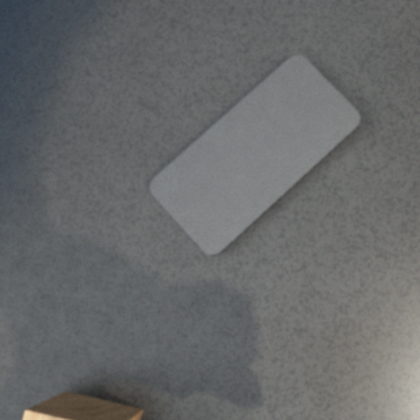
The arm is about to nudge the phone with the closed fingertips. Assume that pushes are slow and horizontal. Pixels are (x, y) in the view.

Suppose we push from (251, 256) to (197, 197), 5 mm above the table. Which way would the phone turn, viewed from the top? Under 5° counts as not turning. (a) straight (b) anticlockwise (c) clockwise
c
